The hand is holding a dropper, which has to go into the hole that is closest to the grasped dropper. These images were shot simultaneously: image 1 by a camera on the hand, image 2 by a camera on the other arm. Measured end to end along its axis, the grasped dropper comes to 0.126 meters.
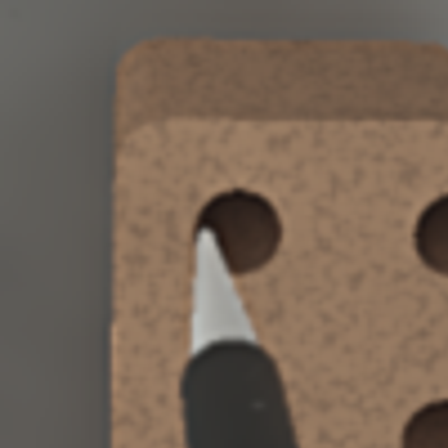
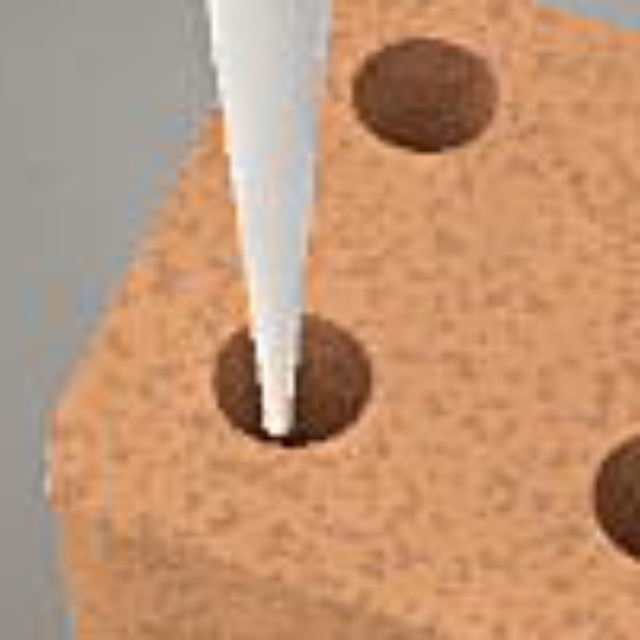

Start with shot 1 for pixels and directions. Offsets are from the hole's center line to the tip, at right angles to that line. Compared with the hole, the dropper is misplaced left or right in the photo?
Left

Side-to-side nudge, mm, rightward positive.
4 mm

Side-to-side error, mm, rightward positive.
-4 mm
